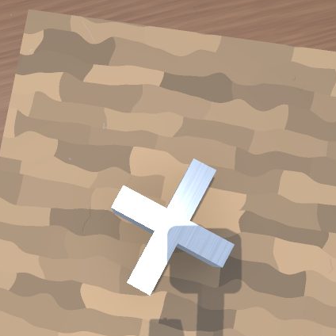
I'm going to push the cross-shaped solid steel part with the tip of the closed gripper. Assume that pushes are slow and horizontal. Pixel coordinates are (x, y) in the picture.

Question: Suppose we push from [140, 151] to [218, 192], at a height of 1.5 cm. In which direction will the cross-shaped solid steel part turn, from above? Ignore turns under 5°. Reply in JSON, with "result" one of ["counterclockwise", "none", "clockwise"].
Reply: {"result": "clockwise"}

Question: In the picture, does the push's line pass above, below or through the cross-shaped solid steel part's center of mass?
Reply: Above it

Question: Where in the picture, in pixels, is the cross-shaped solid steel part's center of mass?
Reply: [169, 227]
